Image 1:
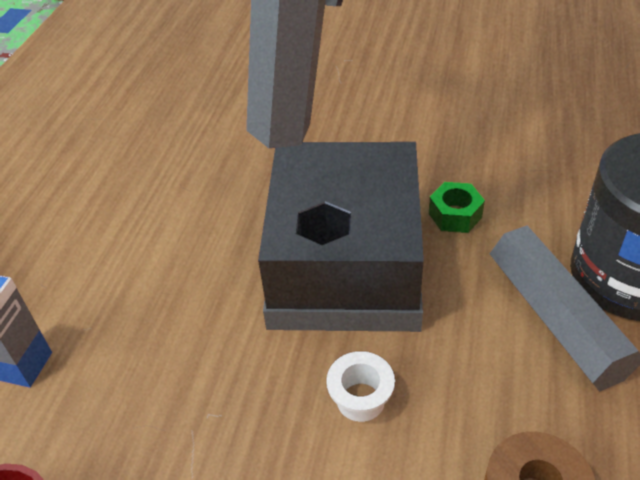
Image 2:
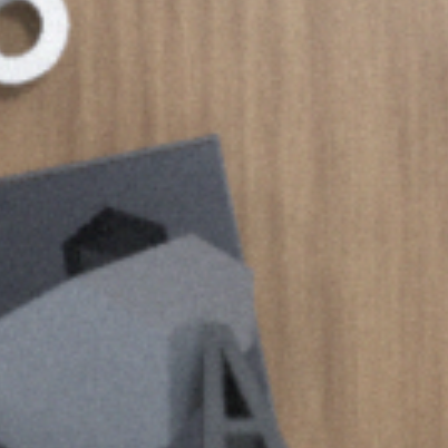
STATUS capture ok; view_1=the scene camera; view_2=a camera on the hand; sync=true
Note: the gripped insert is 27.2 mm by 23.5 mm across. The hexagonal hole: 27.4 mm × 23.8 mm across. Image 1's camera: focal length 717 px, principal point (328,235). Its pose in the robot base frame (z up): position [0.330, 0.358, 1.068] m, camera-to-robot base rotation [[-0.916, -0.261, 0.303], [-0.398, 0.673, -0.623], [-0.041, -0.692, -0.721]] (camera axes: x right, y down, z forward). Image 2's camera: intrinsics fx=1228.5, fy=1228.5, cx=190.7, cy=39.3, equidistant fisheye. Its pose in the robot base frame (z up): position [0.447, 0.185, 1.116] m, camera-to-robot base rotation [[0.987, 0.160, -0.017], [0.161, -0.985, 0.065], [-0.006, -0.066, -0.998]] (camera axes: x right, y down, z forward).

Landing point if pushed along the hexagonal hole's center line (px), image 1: (288,215)
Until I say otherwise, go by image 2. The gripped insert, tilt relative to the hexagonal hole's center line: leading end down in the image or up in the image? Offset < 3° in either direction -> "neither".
neither
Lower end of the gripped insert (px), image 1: (278,127)
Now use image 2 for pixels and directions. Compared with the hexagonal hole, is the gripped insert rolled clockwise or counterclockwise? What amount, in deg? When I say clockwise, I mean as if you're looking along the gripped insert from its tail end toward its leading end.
12° clockwise
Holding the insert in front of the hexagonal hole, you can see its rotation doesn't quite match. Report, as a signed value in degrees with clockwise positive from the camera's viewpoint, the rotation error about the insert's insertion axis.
+12 degrees
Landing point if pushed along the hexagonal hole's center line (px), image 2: (192,271)
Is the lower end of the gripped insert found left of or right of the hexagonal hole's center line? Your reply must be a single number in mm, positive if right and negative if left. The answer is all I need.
17
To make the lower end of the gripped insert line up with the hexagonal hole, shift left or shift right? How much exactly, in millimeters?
17 mm left
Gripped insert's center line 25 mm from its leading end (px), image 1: (282,78)
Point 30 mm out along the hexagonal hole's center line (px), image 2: (108,282)
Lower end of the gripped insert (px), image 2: (191,304)
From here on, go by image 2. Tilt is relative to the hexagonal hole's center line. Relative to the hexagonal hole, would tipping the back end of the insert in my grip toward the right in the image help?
Yes
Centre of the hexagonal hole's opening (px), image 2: (117,265)
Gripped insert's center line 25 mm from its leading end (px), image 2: (165,323)
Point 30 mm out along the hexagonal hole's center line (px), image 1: (320,173)
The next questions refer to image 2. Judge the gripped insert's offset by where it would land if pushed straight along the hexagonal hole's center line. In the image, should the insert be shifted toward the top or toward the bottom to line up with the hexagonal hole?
Toward the top
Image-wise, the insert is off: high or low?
Low
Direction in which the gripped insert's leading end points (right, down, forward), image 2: [0.17, 0.09, 0.98]
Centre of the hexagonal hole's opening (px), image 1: (323,222)
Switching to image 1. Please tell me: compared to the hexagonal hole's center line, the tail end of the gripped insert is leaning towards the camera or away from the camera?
Towards
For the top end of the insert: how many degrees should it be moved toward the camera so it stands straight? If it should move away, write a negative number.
-4°
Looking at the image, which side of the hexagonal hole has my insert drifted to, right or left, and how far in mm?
Left, 16 mm
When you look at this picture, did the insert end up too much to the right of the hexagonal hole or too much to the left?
left
